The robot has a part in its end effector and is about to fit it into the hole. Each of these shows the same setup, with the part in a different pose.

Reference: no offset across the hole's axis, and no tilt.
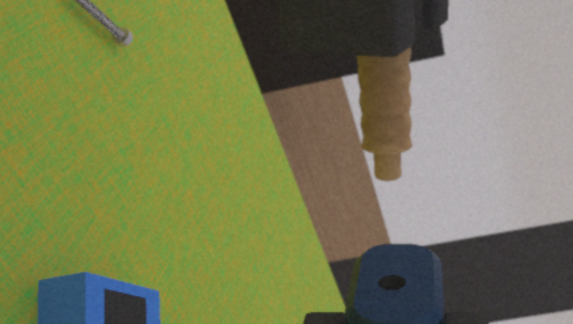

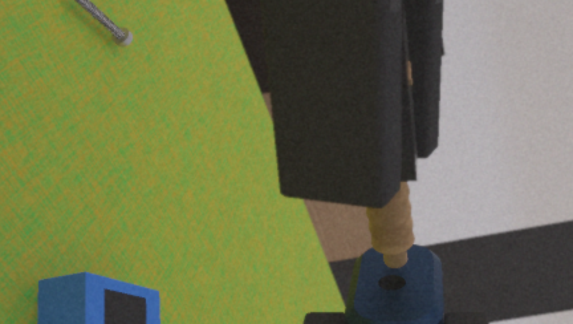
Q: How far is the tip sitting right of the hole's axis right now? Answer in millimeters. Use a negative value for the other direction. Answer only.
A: 1

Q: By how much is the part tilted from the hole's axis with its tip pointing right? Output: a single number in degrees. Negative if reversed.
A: 5
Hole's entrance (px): (391,282)

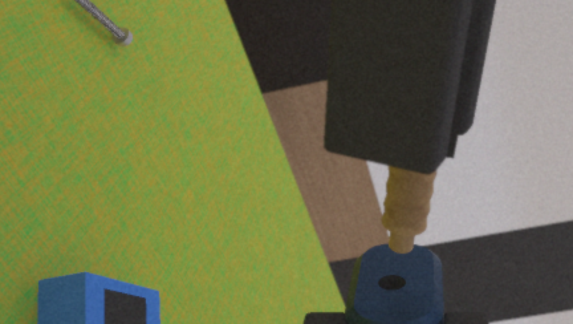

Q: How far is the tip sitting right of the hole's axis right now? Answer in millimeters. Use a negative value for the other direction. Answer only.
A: 2

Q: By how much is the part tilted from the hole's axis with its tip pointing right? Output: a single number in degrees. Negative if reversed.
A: -8
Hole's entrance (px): (391,282)

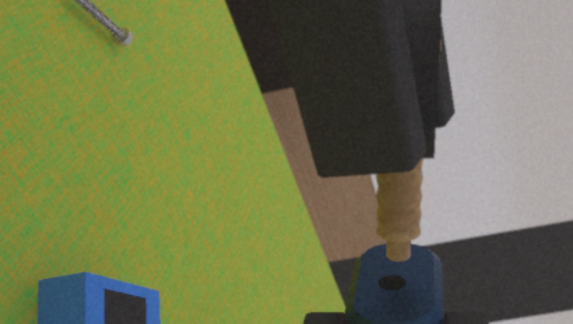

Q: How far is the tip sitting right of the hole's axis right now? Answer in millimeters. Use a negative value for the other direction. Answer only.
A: 2

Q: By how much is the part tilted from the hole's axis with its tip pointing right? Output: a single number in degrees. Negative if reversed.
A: -2
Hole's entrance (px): (391,282)

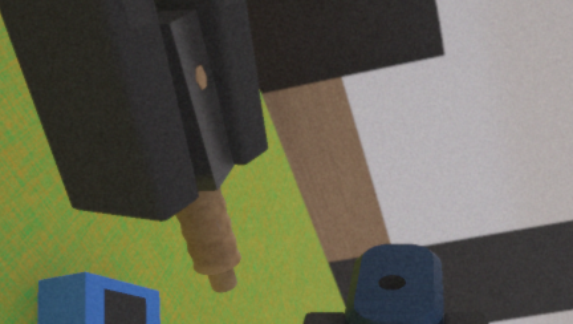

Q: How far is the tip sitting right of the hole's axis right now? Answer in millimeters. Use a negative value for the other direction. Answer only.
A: -32

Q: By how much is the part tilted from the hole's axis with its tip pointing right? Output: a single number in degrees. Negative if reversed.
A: 3
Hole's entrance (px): (391,282)

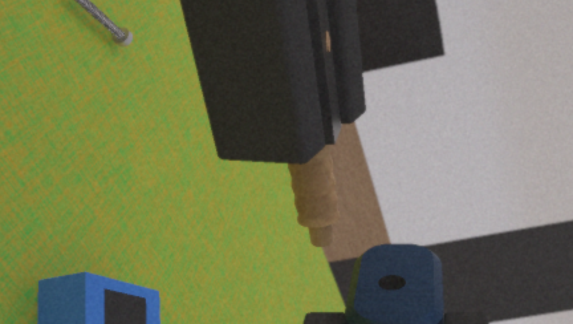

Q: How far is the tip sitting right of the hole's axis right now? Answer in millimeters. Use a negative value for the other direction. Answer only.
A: -14

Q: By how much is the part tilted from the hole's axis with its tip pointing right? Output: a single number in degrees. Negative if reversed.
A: 2
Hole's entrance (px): (391,282)

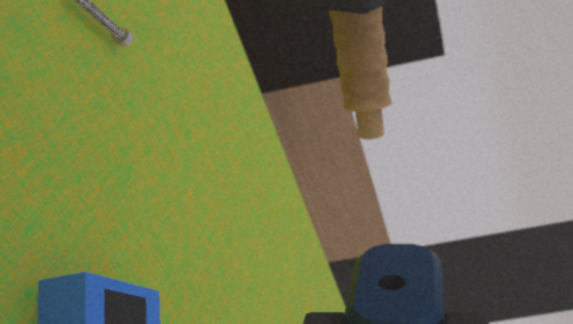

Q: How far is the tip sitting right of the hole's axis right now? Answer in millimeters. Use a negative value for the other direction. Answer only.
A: -3

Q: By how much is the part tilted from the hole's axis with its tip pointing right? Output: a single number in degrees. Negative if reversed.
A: 4
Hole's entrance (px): (391,282)

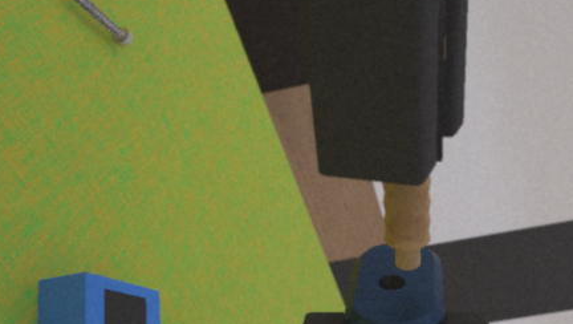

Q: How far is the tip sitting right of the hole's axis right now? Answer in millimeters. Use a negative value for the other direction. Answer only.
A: 3

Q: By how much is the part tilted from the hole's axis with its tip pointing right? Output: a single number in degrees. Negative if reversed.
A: 0
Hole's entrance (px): (391,282)
